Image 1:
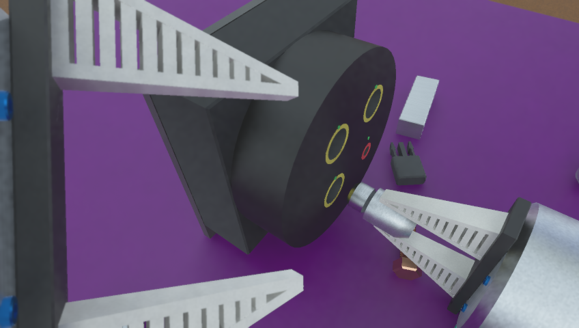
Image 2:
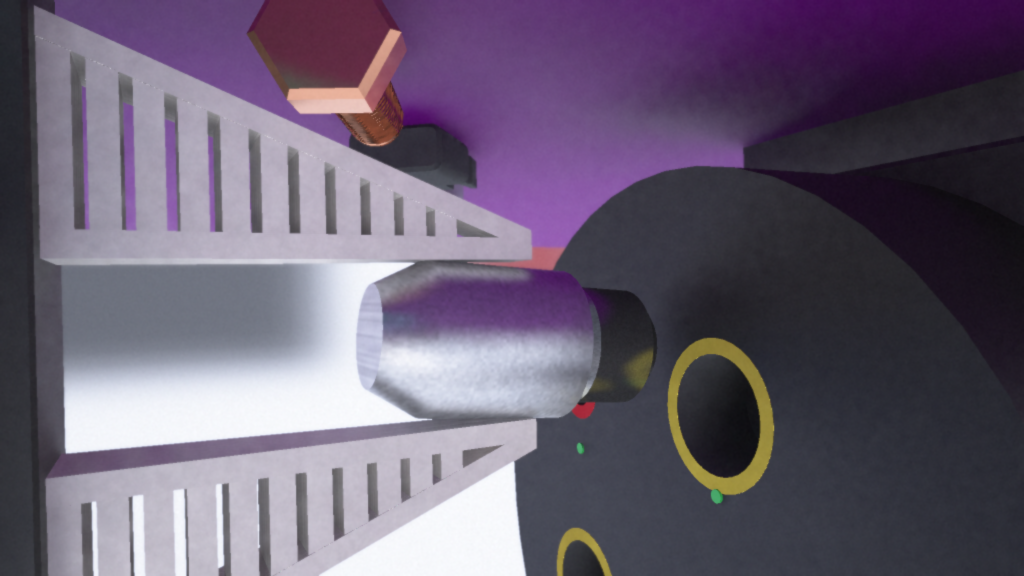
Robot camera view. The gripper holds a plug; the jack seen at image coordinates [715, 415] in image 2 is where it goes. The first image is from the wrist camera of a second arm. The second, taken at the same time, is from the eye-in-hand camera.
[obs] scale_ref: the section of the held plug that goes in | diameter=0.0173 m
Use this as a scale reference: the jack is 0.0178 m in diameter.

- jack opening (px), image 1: (334, 190)
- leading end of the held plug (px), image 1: (351, 191)
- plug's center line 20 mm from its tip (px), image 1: (380, 208)
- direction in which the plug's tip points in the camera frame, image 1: [-0.80, -0.47, 0.37]
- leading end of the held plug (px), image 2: (633, 346)
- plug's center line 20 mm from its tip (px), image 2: (518, 342)
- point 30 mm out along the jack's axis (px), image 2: (530, 436)
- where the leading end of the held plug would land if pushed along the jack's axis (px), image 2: (664, 344)
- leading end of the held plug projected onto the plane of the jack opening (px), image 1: (343, 187)
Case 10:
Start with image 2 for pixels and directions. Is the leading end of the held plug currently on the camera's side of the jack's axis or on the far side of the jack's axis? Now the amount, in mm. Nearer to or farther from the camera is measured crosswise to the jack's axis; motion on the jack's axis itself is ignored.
10.1 mm to the far side
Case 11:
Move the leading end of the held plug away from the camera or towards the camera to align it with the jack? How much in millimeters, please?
10.1 mm towards
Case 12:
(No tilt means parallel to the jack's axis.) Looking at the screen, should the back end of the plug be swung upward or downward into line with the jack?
downward
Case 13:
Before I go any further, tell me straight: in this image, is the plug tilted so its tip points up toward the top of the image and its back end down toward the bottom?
No
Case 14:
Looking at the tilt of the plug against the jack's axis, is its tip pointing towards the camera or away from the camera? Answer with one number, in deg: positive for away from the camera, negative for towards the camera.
1
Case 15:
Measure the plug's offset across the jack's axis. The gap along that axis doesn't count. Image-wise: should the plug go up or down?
Down
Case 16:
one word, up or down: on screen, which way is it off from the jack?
up
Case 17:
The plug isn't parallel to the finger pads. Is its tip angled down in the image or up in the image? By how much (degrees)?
5 degrees down
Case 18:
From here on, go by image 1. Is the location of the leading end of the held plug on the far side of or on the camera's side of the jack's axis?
far side
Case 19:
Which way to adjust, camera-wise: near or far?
Near.
